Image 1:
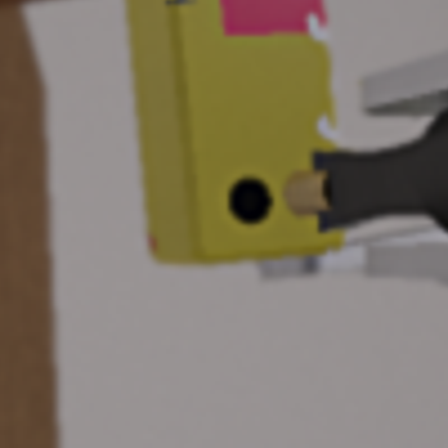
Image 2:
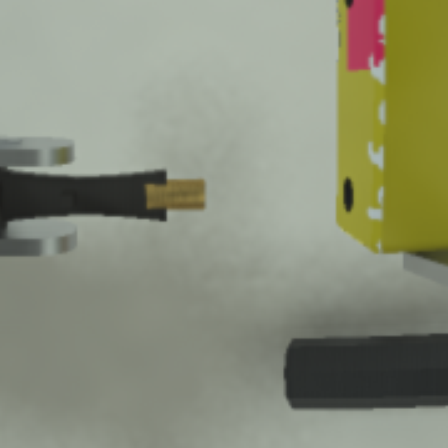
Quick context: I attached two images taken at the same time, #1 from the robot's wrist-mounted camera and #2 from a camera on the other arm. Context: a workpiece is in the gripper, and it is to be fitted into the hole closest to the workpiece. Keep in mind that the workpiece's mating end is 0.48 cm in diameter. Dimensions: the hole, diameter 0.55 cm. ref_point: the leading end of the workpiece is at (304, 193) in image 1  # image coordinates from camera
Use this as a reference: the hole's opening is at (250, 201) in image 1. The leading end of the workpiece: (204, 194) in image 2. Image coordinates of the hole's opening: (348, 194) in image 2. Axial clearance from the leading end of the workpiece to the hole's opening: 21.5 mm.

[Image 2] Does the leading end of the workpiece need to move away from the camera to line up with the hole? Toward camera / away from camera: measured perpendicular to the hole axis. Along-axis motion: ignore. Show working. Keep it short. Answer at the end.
Image 2: tip at (204, 194), hole at (348, 194)
Image 1: tip at (304, 193), hole at (250, 201)
Let g be the gap along the axis, d the offset away from image 2's camera, and s the offset downward in image 2
s ≈ -0.7 mm
In image 2 it looks 21.5 mm out along the axis: 0.96 g + 0.29 d = 21.5
In image 1 it looks 5.3 mm out along the axis: 0.39 g - 0.91 d + 0.13 s = 5.3
Solving: g = 21.4 mm, d = 3.3 mm
Answer: No
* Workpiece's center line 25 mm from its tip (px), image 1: (438, 176)
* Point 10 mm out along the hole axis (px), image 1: (287, 197)
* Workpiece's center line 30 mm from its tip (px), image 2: (6, 195)
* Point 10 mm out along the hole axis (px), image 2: (283, 196)
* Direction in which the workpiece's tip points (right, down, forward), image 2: [0.99, 0.00, 0.16]
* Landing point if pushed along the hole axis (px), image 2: (341, 190)
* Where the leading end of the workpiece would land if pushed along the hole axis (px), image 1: (222, 202)
